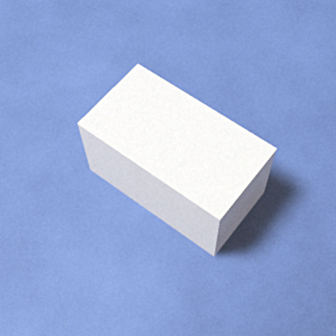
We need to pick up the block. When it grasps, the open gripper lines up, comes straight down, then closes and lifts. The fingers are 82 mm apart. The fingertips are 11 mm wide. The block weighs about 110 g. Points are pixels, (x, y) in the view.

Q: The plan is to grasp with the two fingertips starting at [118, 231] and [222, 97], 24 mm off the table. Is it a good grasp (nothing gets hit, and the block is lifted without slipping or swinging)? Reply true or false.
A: true
